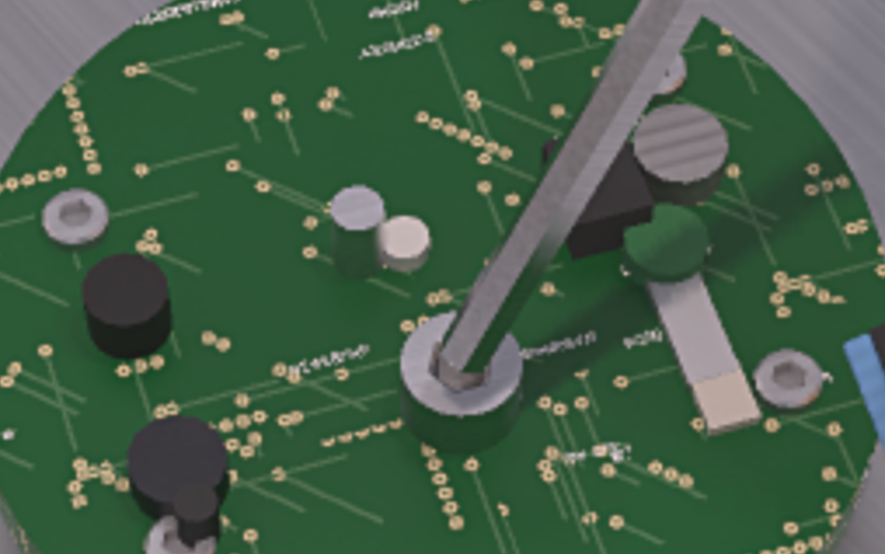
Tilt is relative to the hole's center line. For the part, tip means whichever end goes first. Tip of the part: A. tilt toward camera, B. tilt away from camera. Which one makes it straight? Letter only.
B

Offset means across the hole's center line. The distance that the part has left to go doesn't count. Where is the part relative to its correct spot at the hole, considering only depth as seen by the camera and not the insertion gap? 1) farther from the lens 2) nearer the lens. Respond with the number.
2

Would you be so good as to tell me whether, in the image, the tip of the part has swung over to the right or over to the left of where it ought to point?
It has swung 23° over to the left.

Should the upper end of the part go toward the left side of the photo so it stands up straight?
Yes
